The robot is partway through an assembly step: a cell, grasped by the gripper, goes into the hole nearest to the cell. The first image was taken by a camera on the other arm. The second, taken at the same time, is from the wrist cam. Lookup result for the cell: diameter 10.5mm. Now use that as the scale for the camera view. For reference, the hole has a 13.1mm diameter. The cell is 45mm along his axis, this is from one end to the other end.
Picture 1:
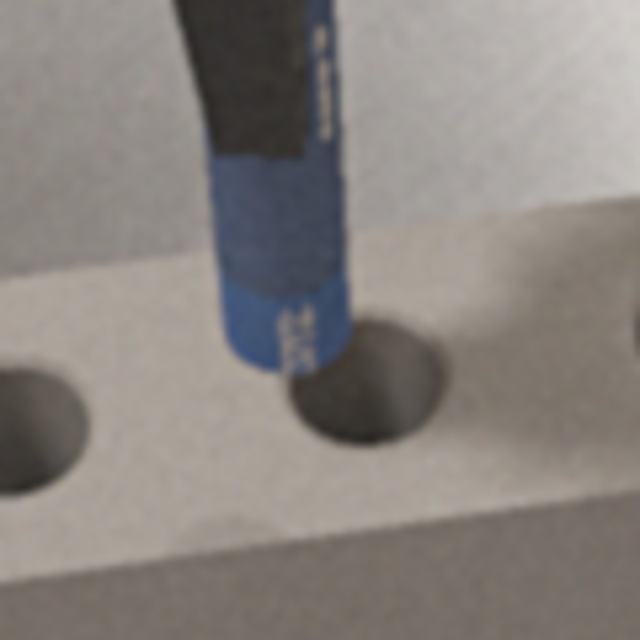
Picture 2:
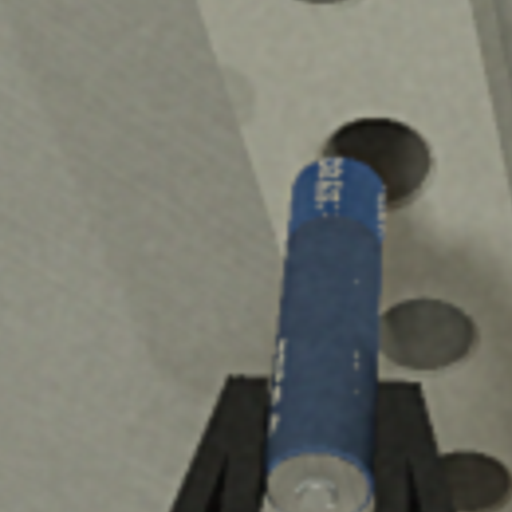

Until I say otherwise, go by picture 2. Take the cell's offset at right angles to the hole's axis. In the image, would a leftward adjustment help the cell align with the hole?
No
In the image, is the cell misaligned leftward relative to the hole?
Yes
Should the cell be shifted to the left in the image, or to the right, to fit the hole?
It should be shifted to the right.
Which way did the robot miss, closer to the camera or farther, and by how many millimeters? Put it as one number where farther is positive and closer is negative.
-5.4 mm
